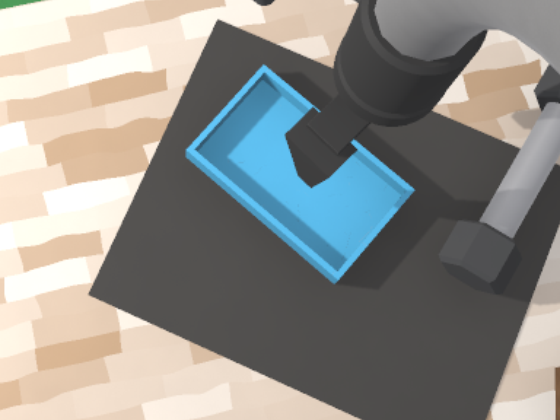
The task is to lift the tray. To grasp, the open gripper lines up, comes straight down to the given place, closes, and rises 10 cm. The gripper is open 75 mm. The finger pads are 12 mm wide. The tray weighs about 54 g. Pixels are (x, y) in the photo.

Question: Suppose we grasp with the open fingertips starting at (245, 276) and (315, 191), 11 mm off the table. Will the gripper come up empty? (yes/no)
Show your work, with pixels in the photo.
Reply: Way in: clear.
The fingers overlap it by 9 mm from their tips.
Width at the pads: 3 mm
Once gripped, the pads press on it head-on.
Weight: about 54 g
Center of mass: (297, 174), 42 mm horizontally from the middle of where it's gripped
The pads can hold that.
Answer: no
